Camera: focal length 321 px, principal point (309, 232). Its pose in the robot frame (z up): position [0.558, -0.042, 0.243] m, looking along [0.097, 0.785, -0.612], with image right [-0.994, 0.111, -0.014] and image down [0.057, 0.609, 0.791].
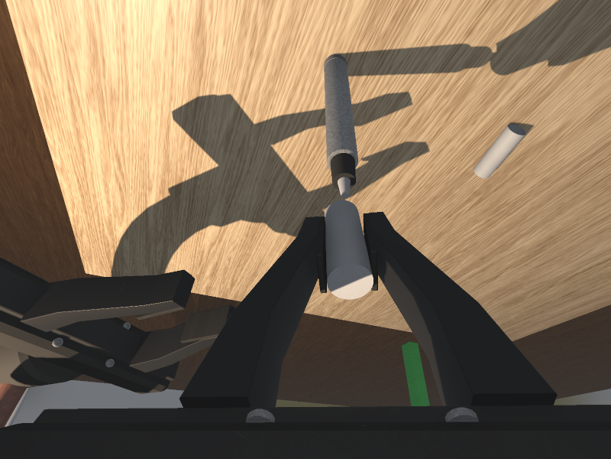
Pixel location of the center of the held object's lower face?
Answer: (341, 215)

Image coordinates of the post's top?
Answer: (345, 195)

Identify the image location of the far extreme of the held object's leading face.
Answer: (342, 229)

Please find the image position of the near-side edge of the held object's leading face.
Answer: (340, 199)

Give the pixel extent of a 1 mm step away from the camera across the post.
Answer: 1.5

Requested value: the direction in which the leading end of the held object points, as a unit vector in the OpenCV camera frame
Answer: [0.02, -0.53, 0.85]

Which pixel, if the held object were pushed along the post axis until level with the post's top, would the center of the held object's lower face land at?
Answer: (340, 200)

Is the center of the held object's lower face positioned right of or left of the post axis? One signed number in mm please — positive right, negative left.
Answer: -2

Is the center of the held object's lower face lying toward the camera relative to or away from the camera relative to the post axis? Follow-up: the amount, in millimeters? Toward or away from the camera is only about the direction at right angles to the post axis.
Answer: away, 3 mm

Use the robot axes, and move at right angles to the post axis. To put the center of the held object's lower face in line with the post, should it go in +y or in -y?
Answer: -y

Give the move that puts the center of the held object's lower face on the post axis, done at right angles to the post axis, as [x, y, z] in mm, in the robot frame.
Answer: [-2.2, -3.3, 0.0]

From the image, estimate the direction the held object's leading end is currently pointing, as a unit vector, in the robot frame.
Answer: [0.03, 0.35, -0.94]

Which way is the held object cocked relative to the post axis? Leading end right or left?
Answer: left

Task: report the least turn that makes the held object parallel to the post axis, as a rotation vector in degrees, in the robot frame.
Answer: [-20, 2, 0]

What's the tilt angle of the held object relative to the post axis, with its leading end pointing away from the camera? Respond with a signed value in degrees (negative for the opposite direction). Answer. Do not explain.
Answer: +20

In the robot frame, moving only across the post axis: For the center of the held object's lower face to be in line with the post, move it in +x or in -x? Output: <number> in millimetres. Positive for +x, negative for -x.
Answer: -2
